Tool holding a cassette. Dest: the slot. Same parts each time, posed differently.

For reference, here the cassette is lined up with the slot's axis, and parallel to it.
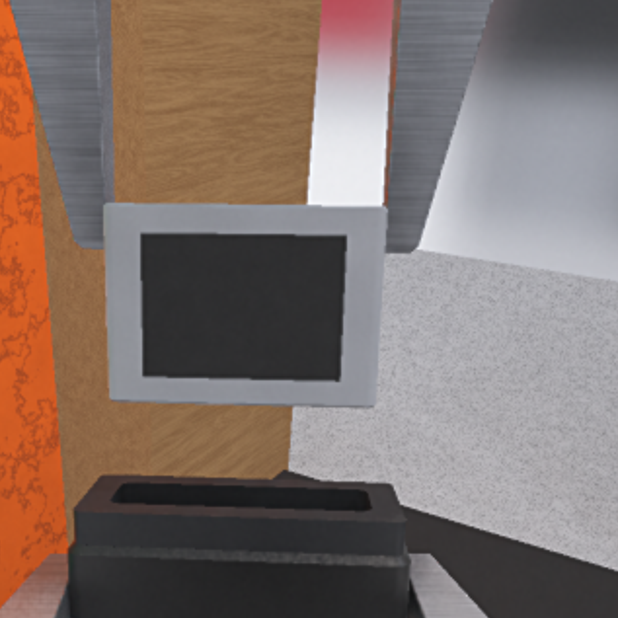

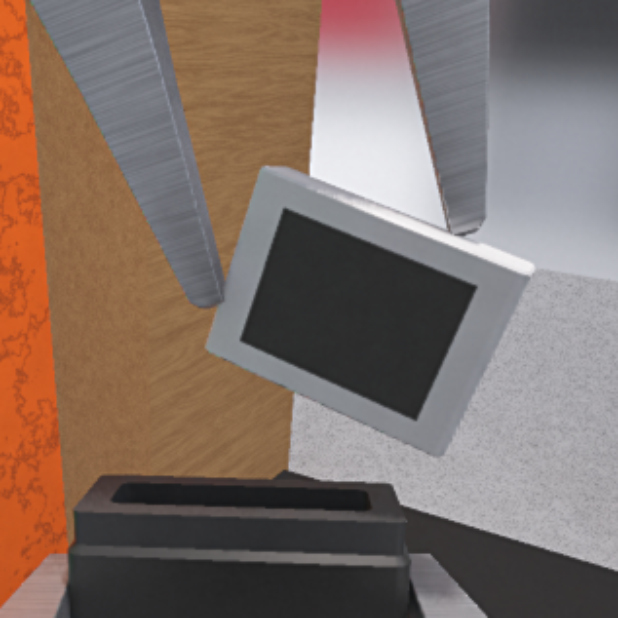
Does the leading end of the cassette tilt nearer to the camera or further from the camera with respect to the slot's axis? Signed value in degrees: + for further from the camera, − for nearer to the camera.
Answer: +11

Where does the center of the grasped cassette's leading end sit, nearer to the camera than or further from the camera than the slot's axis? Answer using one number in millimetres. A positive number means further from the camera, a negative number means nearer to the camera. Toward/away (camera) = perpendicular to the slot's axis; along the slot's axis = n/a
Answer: +1.8

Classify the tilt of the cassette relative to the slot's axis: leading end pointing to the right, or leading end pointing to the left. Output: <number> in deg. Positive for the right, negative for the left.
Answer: -18

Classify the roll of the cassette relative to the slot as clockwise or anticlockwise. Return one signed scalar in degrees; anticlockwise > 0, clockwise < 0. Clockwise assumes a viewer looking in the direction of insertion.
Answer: -18

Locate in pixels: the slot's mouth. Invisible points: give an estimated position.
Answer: (241, 496)

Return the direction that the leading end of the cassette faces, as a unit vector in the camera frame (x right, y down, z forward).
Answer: [-0.30, 0.84, 0.45]

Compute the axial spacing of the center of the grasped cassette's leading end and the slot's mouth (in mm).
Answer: 20.9 mm

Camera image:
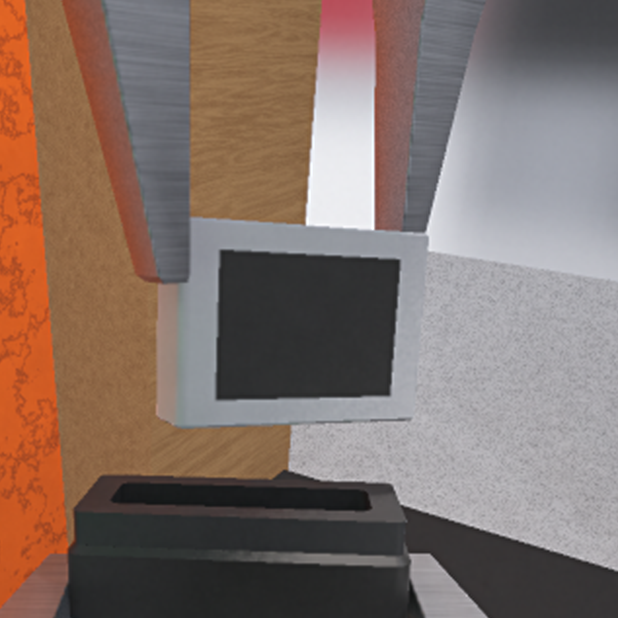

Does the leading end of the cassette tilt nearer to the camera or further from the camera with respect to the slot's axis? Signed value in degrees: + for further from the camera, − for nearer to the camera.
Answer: -3

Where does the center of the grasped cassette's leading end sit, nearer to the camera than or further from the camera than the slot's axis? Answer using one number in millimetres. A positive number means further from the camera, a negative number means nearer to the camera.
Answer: -1.0

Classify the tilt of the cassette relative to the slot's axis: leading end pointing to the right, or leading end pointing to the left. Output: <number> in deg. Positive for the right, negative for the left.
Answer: -1

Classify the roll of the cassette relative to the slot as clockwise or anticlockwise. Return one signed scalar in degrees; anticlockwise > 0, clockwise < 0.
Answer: +27

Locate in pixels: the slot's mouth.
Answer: (241, 496)

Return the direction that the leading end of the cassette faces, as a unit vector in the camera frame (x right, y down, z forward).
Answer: [-0.03, 0.97, 0.23]

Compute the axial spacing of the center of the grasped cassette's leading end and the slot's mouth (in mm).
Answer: 16.5 mm

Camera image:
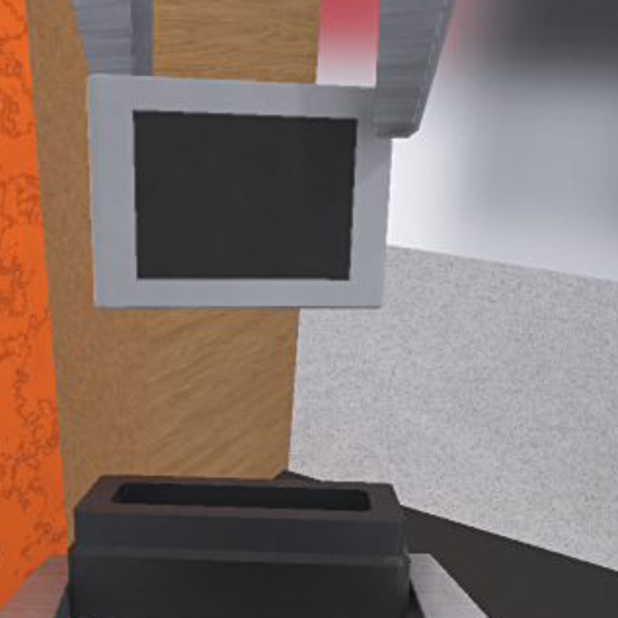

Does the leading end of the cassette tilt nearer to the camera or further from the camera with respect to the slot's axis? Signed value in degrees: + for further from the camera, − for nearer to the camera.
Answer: 0

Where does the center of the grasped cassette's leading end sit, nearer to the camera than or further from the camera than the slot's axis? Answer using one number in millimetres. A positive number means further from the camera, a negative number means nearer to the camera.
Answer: -8.7

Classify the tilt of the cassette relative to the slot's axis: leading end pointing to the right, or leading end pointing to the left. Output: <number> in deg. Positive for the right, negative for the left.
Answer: 0

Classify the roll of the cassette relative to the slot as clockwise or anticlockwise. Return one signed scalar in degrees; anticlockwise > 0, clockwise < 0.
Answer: +14

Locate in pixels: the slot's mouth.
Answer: (241, 496)

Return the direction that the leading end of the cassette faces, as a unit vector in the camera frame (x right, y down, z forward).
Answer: [-0.01, 0.96, 0.28]

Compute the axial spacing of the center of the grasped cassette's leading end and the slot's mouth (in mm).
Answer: 38.6 mm

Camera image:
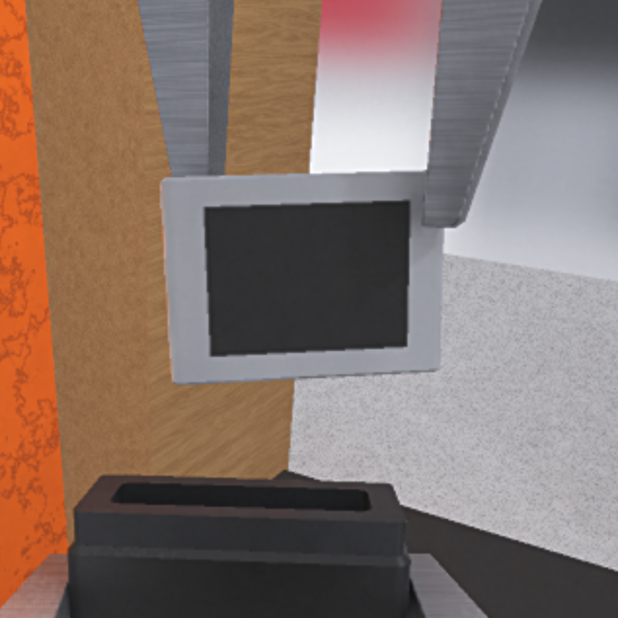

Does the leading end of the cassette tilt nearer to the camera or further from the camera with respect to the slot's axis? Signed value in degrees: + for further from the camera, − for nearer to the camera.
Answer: 0

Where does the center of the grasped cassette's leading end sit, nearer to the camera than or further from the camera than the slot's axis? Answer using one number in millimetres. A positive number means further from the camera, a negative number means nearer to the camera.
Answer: 0.0

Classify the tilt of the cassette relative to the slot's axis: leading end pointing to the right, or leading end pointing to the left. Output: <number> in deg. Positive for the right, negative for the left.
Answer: +3

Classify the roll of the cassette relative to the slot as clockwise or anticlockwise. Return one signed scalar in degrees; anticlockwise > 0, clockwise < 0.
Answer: +10

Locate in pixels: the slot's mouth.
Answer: (241, 496)

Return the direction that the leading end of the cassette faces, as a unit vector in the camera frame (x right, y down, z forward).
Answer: [0.04, 0.96, 0.28]

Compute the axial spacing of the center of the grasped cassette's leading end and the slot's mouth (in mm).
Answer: 25.3 mm

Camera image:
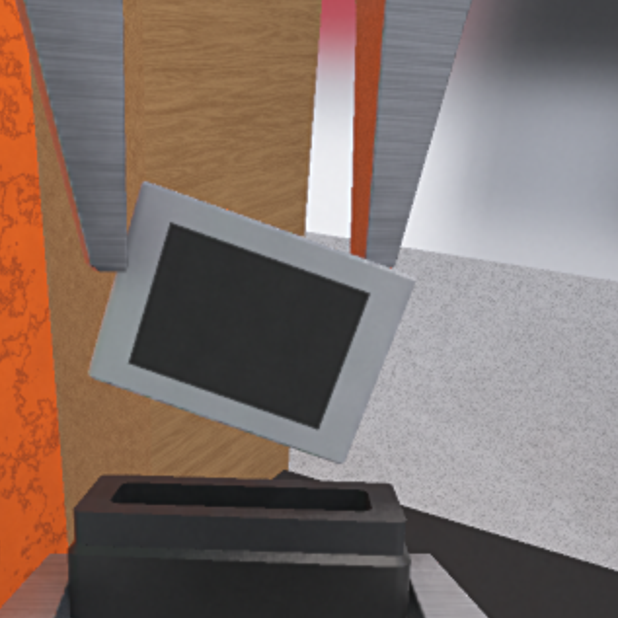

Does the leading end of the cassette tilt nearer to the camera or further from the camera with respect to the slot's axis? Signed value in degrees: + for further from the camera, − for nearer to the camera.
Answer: +2

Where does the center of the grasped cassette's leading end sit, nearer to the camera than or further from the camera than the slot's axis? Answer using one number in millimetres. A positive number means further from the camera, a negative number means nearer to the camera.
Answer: -3.5

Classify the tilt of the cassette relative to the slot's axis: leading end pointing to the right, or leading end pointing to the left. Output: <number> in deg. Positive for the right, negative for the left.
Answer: -18

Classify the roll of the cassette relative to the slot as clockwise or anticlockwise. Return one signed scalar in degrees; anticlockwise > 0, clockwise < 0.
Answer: 0

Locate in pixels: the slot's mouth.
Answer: (241, 496)

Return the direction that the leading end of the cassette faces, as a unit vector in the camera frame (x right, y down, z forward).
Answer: [-0.32, 0.90, 0.29]

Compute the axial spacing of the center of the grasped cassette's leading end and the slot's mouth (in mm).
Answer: 17.7 mm

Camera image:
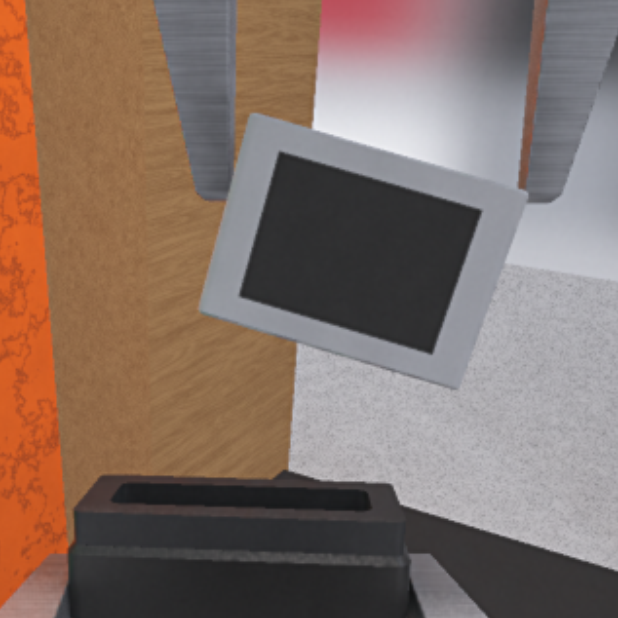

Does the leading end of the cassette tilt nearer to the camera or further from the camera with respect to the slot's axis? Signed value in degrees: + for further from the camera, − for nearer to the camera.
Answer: -1

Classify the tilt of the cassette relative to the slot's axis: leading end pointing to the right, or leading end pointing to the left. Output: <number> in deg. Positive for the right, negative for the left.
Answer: -15

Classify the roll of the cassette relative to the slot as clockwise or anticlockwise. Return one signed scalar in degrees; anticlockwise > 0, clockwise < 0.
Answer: -3

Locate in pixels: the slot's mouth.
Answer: (241, 496)

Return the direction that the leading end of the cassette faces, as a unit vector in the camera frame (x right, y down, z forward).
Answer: [-0.27, 0.93, 0.26]

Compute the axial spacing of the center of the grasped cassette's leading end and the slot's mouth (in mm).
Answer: 30.2 mm
